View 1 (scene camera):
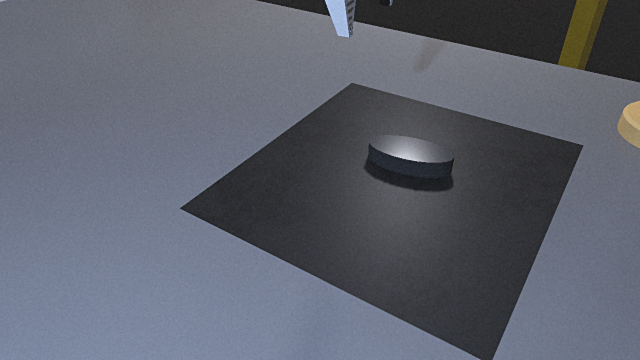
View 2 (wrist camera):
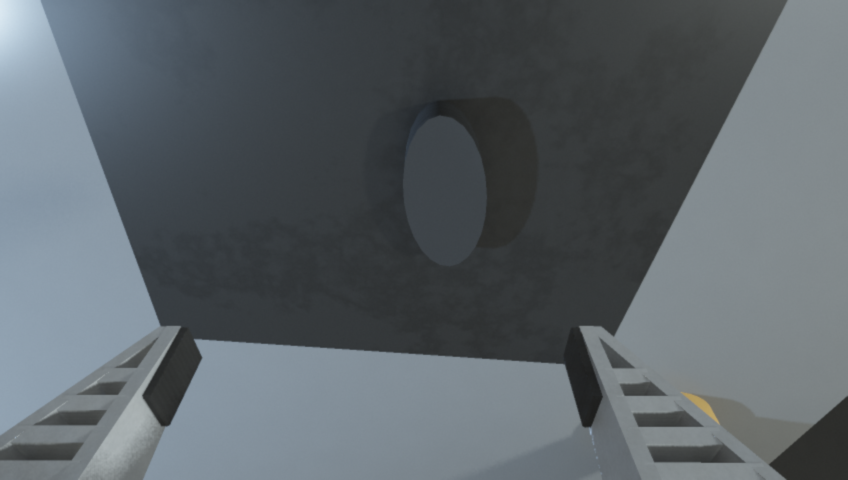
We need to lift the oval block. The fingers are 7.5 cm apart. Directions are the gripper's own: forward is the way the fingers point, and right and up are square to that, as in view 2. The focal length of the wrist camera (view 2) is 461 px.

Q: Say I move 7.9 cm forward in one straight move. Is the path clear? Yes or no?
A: Yes

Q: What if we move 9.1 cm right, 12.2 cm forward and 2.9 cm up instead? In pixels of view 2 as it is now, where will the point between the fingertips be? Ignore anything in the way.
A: (645, 34)

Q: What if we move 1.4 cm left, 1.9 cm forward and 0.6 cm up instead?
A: (324, 259)
